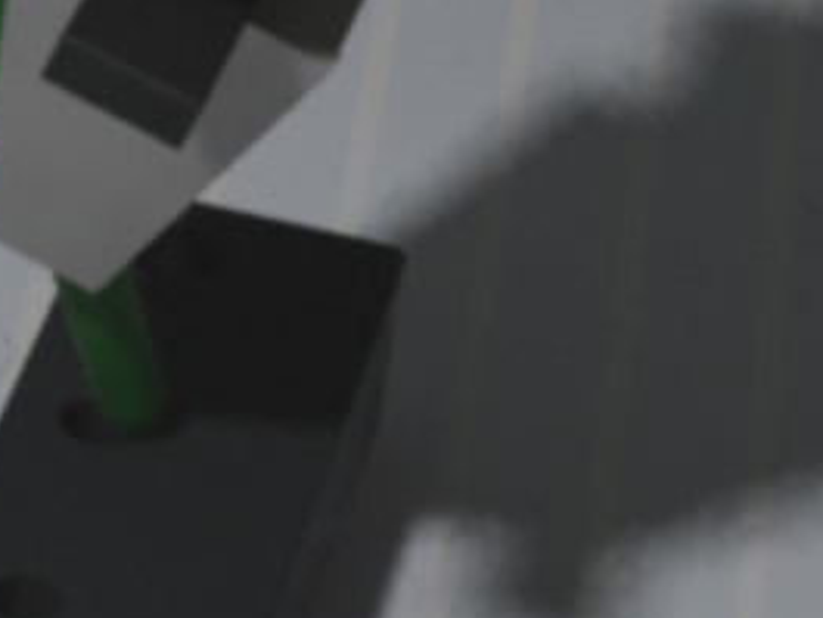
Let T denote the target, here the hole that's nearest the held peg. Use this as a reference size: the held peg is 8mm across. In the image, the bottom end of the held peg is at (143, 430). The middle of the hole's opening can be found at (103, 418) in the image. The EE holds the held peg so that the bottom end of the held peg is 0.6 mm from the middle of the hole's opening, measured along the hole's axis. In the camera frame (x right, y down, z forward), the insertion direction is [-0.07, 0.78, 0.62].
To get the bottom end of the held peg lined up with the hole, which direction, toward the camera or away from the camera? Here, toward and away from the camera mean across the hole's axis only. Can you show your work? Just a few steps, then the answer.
Tip at (143, 430), hole at (103, 418)
Gap along the axis ≈ 0.6 mm
Pushed straight in, it lands at (142, 434)
Its miss has a component of 11.4 px toward the camera
Scale that way ≈ 5.35 px/mm
Offset = 11.4 / 5.35 = 2.1 mm
=> Away
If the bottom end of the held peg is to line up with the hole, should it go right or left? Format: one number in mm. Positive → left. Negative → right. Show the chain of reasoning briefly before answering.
Tip at (143, 430), hole at (103, 418)
Gap along the axis ≈ 0.6 mm
Pushed straight in, it lands at (142, 434)
Its miss has a component of 41.3 px right
Scale that way ≈ 8.91 px/mm
Offset = 41.3 / 8.91 = 4.6 mm
=> 4.6
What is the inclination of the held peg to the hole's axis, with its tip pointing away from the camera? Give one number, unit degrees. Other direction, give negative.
5
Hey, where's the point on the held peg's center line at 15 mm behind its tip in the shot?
(109, 329)
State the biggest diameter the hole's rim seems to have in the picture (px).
83 px
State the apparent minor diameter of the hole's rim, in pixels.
50 px
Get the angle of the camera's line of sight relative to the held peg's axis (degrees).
51 deg
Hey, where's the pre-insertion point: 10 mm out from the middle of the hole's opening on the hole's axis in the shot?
(112, 346)
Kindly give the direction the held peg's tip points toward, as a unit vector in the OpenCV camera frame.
[0.28, 0.73, 0.63]
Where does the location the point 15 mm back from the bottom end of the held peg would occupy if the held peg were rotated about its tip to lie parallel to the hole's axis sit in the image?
(157, 322)
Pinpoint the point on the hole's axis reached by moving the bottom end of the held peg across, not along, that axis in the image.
(103, 413)
